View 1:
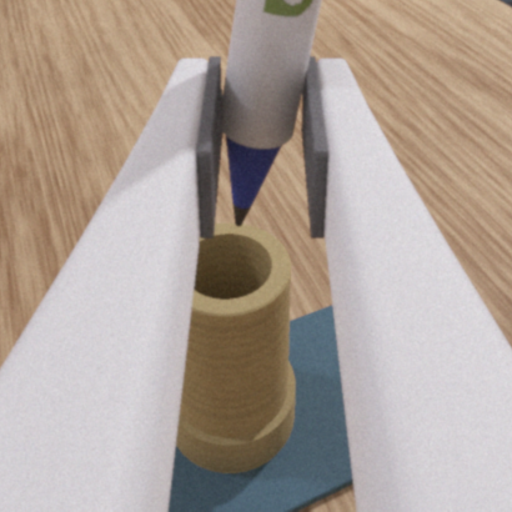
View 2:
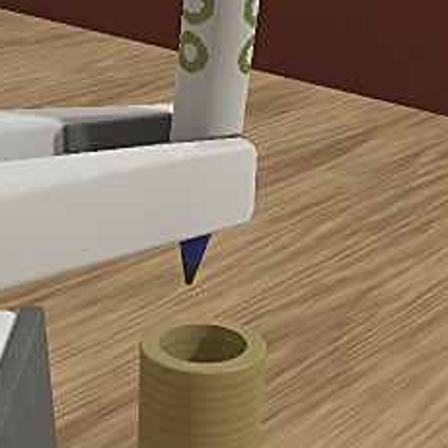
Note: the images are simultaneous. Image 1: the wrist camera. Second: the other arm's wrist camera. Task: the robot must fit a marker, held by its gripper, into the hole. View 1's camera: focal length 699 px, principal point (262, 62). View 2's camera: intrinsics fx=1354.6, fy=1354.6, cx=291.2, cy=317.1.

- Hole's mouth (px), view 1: (227, 264)
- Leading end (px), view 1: (238, 224)
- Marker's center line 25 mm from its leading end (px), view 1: (255, 128)
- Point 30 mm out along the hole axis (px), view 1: (223, 160)
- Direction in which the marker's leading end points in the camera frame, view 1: [-0.15, 0.87, 0.47]
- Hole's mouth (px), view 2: (202, 343)
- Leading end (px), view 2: (188, 283)
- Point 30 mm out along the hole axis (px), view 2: (207, 224)
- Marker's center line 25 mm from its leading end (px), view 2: (200, 185)
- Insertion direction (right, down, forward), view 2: [-0.06, 0.91, 0.42]
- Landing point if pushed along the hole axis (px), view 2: (186, 353)
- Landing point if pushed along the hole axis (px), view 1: (239, 284)

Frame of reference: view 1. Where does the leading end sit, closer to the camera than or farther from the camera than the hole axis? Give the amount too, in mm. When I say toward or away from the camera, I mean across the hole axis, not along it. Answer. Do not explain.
6.4 mm closer

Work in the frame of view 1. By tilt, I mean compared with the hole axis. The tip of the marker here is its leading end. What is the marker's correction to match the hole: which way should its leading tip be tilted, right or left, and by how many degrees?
Right, 8.7 degrees

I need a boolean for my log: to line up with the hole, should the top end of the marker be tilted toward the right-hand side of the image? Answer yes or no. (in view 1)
no

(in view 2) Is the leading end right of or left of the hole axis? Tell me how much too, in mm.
3.8 mm left

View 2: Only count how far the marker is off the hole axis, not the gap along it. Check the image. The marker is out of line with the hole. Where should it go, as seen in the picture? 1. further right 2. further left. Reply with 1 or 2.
1

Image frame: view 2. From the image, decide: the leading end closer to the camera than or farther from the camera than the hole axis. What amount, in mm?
5.9 mm closer

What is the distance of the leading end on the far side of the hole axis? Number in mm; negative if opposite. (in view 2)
-5.9
